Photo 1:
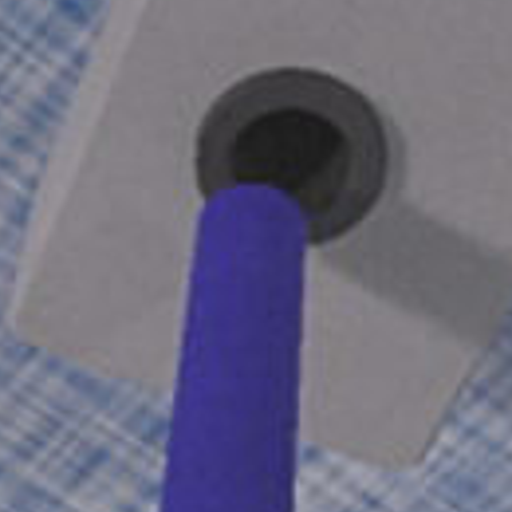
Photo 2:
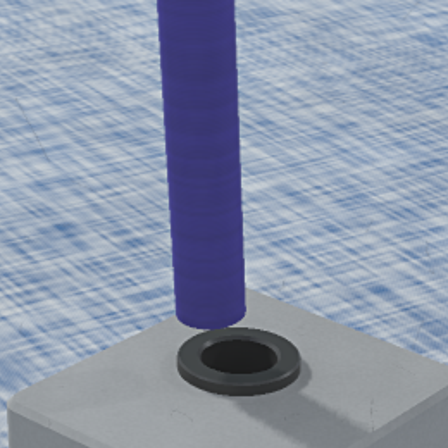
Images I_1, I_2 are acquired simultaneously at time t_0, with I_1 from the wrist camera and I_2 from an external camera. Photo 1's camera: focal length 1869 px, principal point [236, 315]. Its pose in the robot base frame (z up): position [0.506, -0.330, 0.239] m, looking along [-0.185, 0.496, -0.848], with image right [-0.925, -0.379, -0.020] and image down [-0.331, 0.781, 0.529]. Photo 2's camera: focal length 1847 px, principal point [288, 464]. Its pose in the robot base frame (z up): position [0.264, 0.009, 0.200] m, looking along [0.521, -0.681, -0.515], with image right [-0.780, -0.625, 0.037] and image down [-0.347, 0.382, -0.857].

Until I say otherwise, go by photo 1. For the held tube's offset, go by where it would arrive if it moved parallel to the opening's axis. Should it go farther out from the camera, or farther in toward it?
Farther in toward the camera, 3.6 mm.
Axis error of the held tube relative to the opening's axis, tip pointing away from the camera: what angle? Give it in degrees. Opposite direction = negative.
-4
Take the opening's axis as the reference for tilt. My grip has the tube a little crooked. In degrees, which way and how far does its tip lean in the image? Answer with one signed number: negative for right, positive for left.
-2°
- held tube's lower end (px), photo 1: [251, 231]
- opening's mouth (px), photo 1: [290, 165]
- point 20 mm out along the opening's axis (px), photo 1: [291, 247]
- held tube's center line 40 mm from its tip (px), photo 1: [232, 449]
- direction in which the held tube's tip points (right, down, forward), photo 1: [0.06, -0.59, 0.81]
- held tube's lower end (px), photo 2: [210, 311]
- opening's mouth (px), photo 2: [239, 354]
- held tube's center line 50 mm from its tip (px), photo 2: [198, 58]
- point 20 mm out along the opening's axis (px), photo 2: [241, 258]
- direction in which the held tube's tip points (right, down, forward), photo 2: [0.02, 0.82, 0.57]
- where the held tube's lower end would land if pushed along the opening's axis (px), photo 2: [210, 358]
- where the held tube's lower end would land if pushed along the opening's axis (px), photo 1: [252, 192]
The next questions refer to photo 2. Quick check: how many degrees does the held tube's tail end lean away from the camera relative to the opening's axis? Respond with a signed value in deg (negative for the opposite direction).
-3
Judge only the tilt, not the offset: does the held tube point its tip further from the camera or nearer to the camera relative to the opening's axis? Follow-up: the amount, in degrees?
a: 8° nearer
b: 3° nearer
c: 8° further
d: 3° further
d
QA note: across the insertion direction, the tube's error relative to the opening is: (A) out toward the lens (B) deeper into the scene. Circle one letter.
A
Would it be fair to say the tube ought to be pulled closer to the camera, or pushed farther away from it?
pushed
